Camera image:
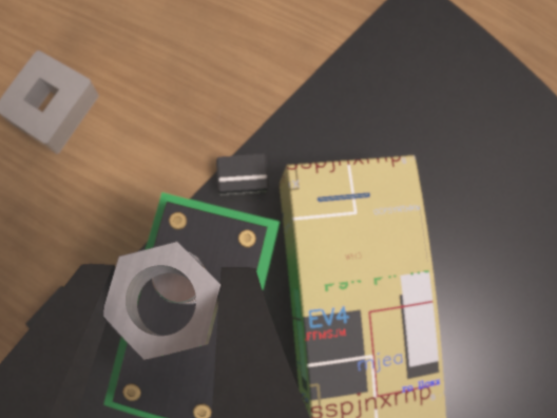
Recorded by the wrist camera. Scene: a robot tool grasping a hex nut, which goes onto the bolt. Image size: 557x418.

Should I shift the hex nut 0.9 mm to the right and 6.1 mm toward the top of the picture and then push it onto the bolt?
Not yet. Swing the hex nut's tail end 5° toward the bottom of the picture, pivoting on its leading end. Then make that move, and guide it straight on.
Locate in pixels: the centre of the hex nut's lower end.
[168, 304]
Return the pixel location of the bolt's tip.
[178, 276]
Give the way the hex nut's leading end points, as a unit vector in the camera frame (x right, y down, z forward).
[0.00, 0.37, 0.93]
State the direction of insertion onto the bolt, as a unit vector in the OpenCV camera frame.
[-0.02, 0.29, 0.96]
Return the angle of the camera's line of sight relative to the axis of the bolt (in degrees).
7
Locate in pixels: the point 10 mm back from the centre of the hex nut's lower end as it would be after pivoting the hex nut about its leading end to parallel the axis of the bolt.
[161, 305]
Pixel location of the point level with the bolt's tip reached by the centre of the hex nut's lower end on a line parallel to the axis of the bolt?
[173, 304]
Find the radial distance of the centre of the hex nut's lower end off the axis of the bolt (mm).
6.1
